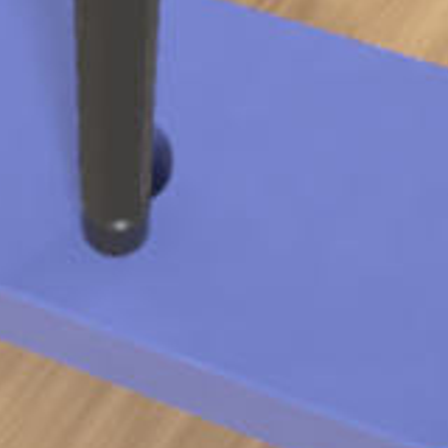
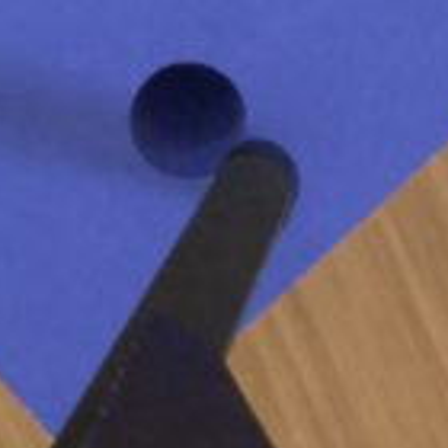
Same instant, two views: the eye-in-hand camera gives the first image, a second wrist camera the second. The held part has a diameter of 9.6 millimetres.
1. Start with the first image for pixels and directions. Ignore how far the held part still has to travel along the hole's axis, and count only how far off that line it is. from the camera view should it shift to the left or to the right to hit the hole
to the right
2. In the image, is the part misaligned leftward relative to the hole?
Yes
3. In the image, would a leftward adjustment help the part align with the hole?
No
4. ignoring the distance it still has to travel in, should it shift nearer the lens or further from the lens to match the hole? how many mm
further from the lens, 11 mm
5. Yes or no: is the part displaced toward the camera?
Yes
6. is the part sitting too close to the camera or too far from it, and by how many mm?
too close to the camera, 11 mm
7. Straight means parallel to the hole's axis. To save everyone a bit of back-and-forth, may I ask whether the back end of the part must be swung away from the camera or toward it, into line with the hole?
Toward
